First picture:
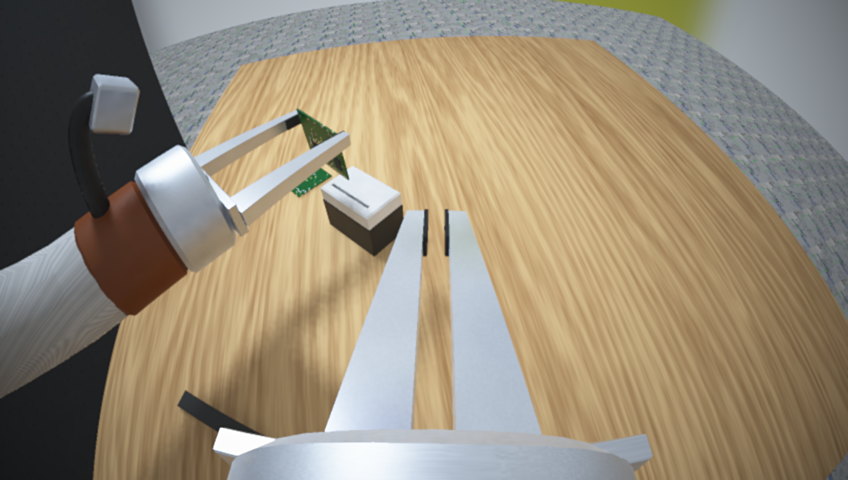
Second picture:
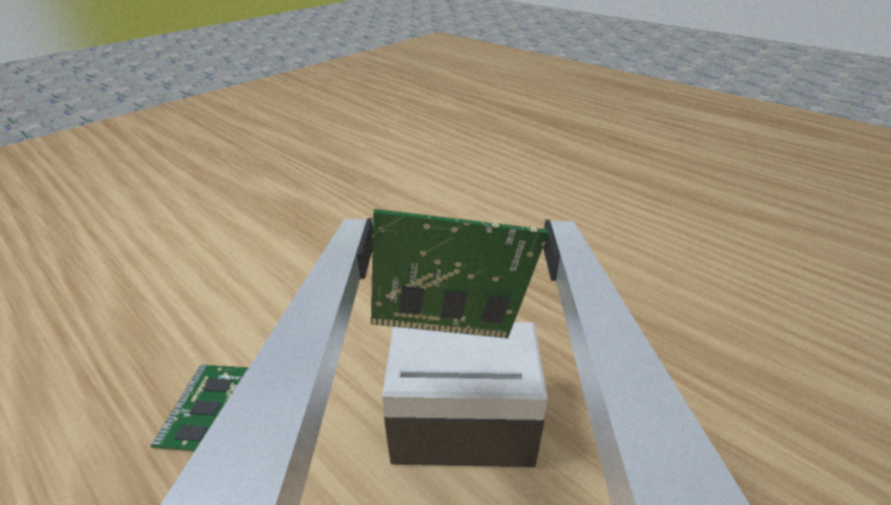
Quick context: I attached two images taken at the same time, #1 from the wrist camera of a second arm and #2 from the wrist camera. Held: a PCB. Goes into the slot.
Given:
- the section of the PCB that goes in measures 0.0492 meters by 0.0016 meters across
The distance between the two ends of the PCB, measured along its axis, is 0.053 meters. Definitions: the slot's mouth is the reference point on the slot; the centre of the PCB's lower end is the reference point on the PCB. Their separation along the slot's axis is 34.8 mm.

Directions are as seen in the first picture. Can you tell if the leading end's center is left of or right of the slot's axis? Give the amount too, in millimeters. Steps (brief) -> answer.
Leading end at (329, 166), slot at (349, 194)
Gap along the axis ≈ 34.8 mm
Pushed straight in, it lands at (337, 196)
Its miss has a component of 12.4 px left
Scale that way ≈ 1.1 px/mm
Offset = 12.4 / 1.1 = 11.3 mm
Answer: 11.3 mm left
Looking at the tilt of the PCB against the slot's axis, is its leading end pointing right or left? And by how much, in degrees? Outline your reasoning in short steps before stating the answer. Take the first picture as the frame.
Leading end at (329, 166)
50 mm back along its center line: (316, 123)
If it were straight, that would be at (318, 115)
The difference has a component of 3.3 px left
At about 1.31 px/mm, that's 3.3 / 1.31 = 2.5 mm
Its rear end leans asin(2.5 / 50) = 3° that way, so its leading end points right
Answer: 3° right
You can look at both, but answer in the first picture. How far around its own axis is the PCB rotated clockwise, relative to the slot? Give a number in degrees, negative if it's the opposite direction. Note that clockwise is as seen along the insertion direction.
0
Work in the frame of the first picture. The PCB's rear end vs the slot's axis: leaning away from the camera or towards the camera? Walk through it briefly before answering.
If it were straight, the PCB would be seen about 54° from end-on
It's seen about 43° from end-on
Its rear end leans 54 - 43 = 11° towards the camera, so its leading end points away from the camera
Answer: Towards
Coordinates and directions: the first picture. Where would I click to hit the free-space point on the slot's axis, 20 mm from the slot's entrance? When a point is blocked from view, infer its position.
(345, 178)
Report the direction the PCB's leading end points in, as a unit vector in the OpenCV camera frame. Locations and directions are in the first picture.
[0.00, 0.50, 0.86]
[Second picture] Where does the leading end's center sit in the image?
(440, 330)
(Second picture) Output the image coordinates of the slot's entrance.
(461, 374)
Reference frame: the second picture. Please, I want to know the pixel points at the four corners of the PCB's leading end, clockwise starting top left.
(372, 321), (506, 335), (506, 338), (371, 325)
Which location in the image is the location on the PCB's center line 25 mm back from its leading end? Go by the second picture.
(449, 285)
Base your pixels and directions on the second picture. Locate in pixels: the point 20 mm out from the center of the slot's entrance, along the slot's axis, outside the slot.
(462, 341)
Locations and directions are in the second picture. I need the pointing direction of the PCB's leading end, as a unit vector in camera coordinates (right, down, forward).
[-0.13, 0.70, 0.71]
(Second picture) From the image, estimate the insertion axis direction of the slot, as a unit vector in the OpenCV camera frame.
[0.00, 0.80, 0.60]
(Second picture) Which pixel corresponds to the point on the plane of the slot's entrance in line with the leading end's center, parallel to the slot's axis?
(441, 391)
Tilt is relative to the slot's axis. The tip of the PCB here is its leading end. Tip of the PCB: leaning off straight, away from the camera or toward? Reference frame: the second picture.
Away
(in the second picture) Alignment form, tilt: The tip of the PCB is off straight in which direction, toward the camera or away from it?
The tip is off straight by 9° away from the camera.
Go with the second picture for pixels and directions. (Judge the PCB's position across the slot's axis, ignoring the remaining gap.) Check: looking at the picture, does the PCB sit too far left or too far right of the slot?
Too far left
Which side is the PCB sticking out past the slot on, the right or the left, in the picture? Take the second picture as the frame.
left
